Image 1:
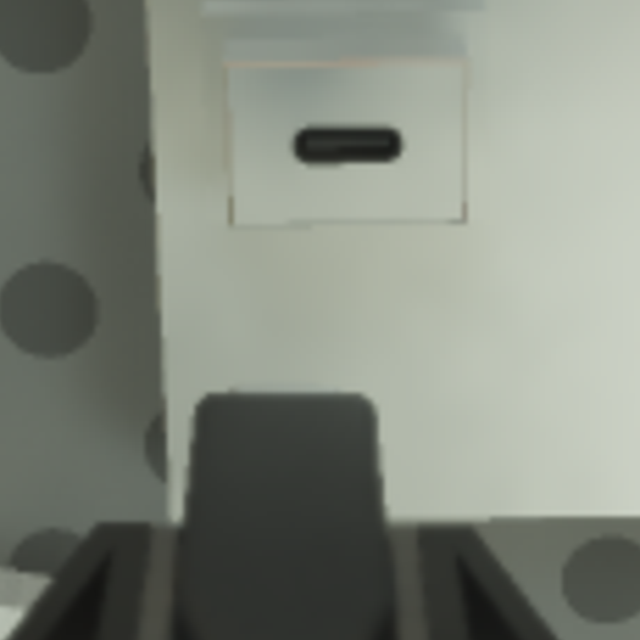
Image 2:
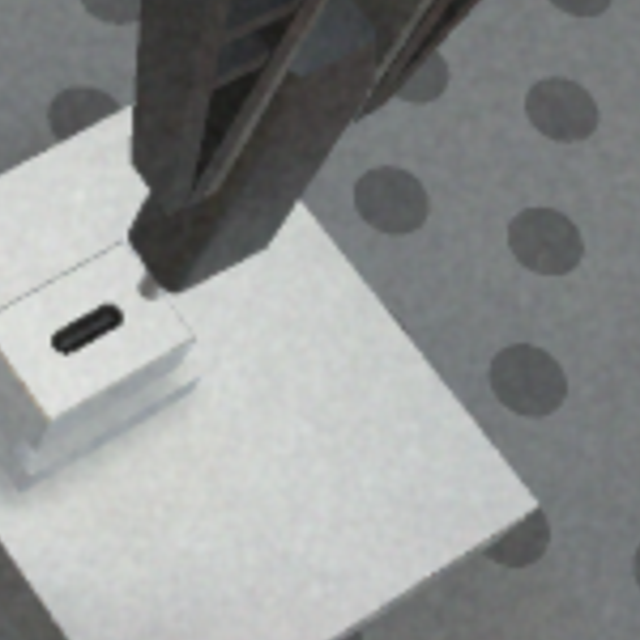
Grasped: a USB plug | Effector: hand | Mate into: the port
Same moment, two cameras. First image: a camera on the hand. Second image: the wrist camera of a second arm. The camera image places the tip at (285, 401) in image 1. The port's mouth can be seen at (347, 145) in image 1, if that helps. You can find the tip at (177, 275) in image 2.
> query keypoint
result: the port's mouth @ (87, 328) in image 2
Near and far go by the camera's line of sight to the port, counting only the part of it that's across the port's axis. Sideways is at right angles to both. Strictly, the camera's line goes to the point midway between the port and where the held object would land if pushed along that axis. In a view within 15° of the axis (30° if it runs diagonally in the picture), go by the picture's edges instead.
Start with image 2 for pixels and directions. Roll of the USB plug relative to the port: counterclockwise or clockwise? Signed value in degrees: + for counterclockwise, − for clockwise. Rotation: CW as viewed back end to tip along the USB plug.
-2
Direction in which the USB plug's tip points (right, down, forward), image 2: [-0.08, 0.41, 0.91]
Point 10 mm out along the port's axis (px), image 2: (108, 288)
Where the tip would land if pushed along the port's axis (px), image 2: (96, 411)
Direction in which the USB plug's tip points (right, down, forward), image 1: [-0.01, -0.37, 0.93]
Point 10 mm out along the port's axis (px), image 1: (348, 182)
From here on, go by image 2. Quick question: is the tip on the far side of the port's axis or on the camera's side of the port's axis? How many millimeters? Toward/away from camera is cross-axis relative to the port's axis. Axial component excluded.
Camera's side, 7.9 mm
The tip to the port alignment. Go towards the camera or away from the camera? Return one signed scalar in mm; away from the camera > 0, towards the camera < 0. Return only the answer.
+7.9
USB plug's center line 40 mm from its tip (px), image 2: (317, 35)
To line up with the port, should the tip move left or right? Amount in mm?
Left, 4.9 mm
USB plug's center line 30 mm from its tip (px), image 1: (283, 609)
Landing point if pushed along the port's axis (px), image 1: (291, 244)
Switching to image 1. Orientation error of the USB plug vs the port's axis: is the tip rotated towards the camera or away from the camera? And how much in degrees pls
0°
